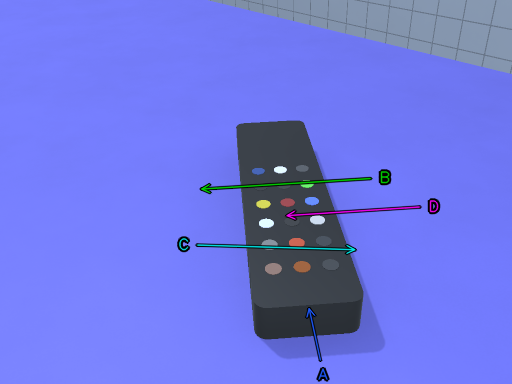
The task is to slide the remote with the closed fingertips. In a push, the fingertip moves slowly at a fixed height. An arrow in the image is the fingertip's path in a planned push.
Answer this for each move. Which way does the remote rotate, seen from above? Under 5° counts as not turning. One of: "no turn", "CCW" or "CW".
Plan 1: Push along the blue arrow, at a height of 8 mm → no turn
